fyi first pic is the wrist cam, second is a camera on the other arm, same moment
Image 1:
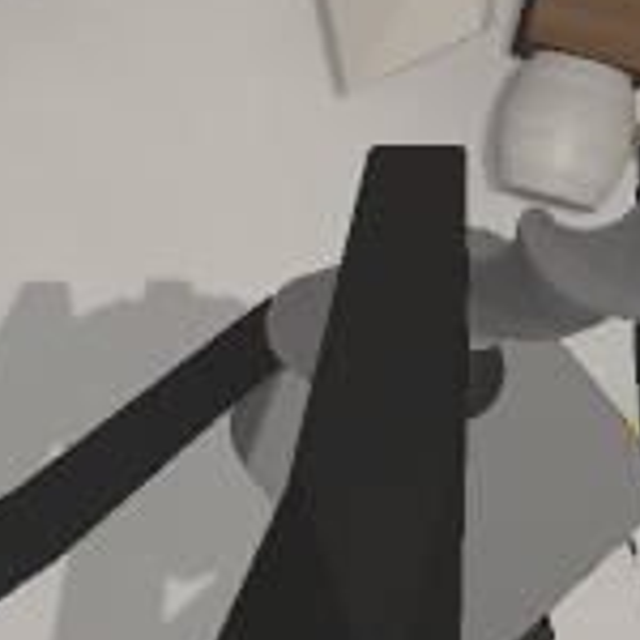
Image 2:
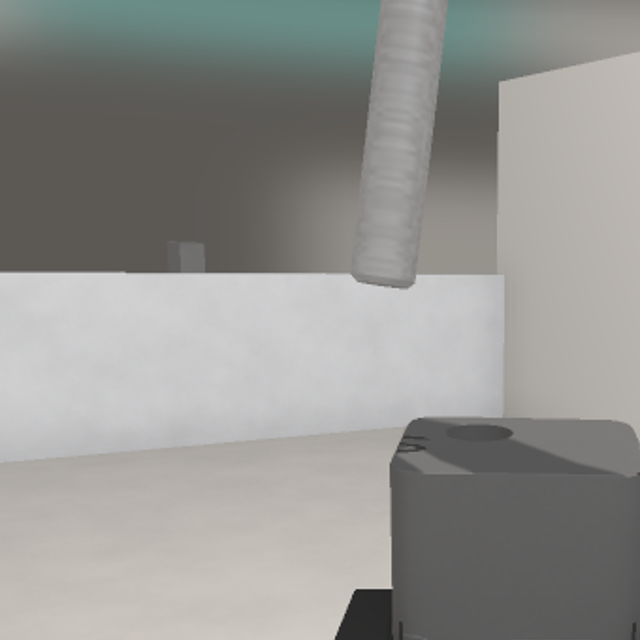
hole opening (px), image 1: (453, 370)
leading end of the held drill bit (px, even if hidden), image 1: (311, 323)
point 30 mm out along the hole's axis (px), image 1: (492, 370)
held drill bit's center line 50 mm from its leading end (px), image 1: (518, 278)
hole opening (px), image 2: (479, 432)
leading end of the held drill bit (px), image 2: (382, 285)
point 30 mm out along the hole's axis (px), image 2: (480, 203)
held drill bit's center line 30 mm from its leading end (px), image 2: (411, 31)
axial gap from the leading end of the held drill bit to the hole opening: 20.2 mm
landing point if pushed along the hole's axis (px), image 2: (385, 446)
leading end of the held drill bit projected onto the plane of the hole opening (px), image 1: (302, 328)

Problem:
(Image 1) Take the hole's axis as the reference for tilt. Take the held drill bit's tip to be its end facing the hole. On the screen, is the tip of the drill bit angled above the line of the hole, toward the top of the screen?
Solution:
No

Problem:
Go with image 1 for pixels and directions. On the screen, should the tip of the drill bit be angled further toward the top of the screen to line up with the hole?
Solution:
Yes

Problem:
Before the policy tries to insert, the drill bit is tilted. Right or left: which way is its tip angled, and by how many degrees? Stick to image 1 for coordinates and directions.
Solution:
Left, 12 degrees

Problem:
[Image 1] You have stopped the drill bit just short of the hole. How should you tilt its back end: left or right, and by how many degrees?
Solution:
Left, 12°

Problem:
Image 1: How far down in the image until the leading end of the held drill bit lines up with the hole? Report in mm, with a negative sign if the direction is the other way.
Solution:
3.6

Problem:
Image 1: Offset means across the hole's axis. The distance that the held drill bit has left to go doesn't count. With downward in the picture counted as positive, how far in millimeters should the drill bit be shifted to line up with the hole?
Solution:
+3.6 mm
